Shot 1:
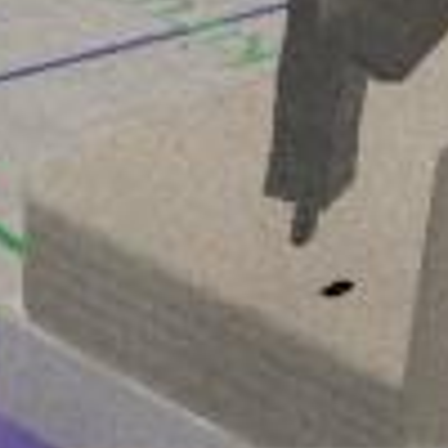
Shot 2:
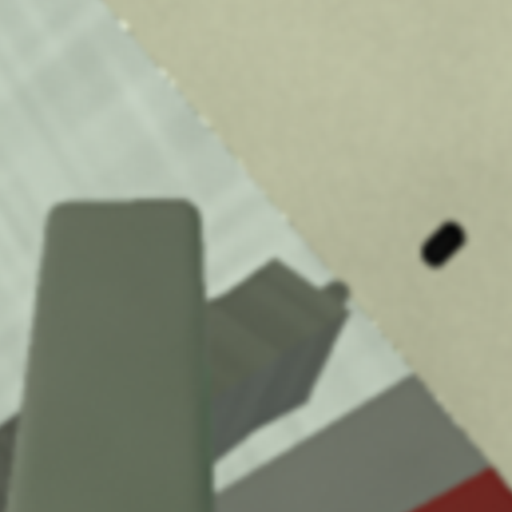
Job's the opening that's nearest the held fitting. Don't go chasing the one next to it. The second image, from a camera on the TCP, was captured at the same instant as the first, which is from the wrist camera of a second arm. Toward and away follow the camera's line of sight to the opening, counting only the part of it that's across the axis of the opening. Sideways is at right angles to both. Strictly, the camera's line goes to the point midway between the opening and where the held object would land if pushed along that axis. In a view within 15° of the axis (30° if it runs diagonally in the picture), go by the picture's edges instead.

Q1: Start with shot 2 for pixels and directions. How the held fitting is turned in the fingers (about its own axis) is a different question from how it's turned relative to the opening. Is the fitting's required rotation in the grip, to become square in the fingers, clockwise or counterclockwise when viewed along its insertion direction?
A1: Counterclockwise
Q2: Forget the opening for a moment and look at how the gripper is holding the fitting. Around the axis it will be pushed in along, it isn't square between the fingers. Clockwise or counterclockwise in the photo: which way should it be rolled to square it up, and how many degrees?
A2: counterclockwise, 26 degrees
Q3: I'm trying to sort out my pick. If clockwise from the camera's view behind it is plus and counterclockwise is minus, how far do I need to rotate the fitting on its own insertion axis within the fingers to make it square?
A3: -26°
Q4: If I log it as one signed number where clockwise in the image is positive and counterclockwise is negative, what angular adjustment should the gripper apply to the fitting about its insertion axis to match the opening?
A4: 17°
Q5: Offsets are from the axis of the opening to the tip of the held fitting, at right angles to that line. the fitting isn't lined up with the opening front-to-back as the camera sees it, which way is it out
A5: back, away from the camera
